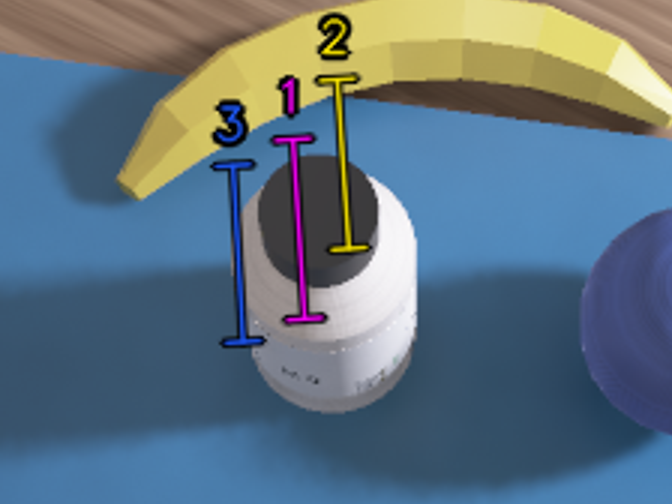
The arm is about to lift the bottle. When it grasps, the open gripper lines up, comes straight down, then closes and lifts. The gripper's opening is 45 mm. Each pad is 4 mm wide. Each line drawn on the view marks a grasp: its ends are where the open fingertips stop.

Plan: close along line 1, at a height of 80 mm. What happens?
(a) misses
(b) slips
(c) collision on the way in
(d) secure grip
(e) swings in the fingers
d
